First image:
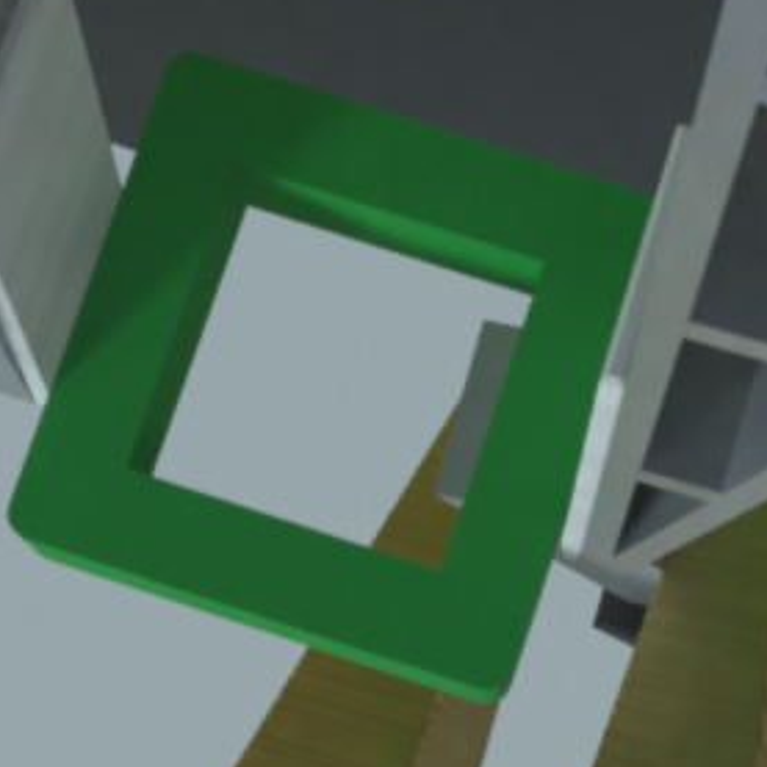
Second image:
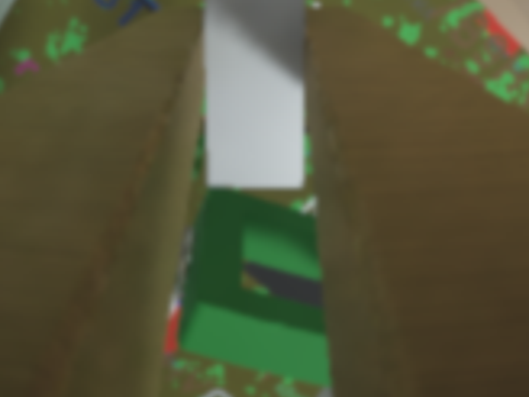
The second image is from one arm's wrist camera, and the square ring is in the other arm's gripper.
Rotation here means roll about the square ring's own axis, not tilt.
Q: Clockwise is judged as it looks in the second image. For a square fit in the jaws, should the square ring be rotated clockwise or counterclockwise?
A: clockwise

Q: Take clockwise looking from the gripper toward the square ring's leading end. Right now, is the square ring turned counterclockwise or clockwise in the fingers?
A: clockwise

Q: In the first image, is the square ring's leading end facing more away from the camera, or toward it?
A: away
